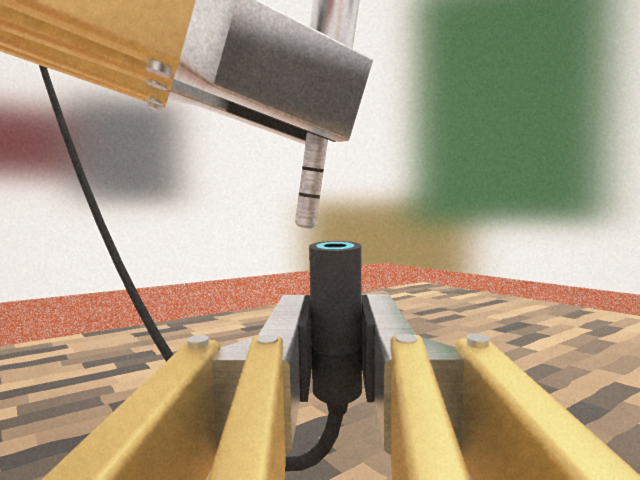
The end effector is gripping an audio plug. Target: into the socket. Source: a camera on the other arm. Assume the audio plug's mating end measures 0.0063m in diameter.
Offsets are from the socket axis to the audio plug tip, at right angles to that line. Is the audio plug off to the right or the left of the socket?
It's off to the left.

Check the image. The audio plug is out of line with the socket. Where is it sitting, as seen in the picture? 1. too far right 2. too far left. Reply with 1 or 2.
2

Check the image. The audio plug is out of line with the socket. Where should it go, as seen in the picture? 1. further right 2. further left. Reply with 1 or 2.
1

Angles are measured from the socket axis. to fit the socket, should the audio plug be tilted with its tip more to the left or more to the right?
right
